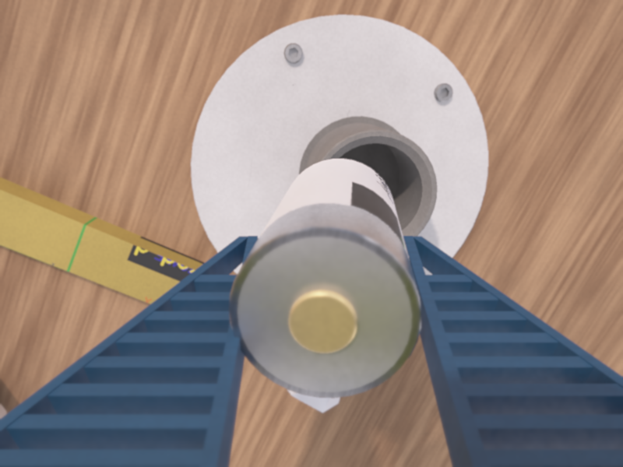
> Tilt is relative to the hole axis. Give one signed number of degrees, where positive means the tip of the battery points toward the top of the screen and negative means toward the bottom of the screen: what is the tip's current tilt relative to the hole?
2

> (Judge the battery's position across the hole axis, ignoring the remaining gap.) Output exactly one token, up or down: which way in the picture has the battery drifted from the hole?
down

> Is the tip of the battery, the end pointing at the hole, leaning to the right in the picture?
Yes

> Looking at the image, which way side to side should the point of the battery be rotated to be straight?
Left

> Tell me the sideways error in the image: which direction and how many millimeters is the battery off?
Left, 10.8 mm

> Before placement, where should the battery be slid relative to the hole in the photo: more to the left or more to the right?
It should be slid more to the right.

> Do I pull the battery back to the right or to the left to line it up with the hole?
right
